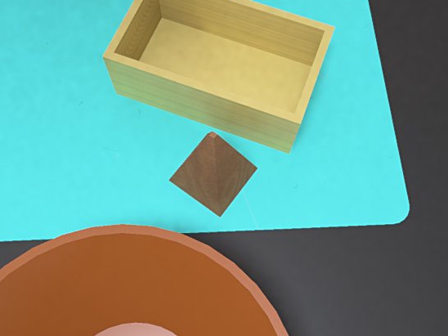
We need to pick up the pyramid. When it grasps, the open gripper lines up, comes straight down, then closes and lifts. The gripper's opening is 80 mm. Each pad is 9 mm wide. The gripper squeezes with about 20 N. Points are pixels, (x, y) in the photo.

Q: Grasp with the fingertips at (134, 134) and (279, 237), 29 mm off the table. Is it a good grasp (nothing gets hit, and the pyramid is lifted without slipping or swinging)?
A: No
